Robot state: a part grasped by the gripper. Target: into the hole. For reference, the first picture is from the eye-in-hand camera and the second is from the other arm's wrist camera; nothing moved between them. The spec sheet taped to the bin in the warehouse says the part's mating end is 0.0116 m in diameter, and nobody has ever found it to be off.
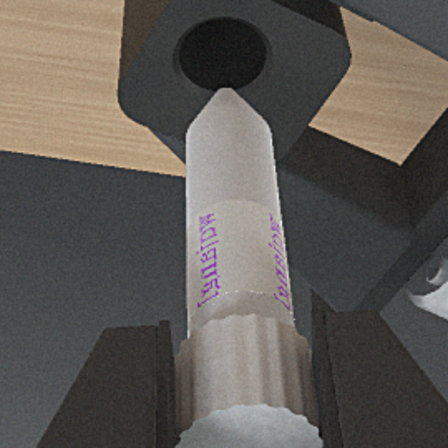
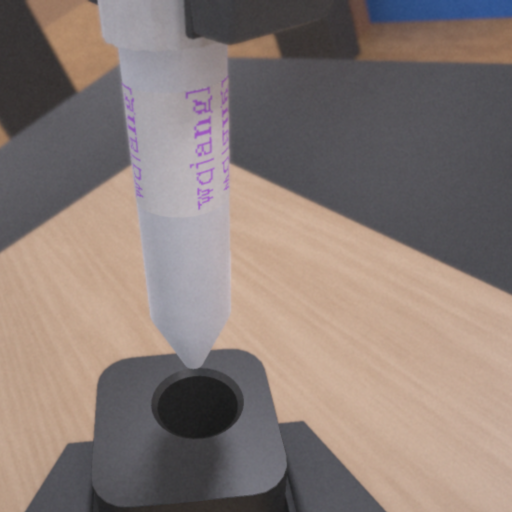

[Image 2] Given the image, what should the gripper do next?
It's lined up and straight, so push it straight in.
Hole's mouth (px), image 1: (223, 59)
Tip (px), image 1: (225, 95)
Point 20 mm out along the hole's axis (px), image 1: (228, 142)
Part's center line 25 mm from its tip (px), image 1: (233, 213)
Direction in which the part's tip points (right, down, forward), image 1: [-0.04, -0.56, 0.83]
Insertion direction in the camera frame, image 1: [-0.04, -0.56, 0.83]
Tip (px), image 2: (193, 362)
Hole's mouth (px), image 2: (197, 401)
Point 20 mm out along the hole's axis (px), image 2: (190, 306)
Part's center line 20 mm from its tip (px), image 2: (186, 254)
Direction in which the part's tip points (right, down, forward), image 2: [0.06, 0.80, 0.60]
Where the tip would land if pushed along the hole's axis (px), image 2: (196, 401)
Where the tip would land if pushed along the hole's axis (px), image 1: (223, 60)
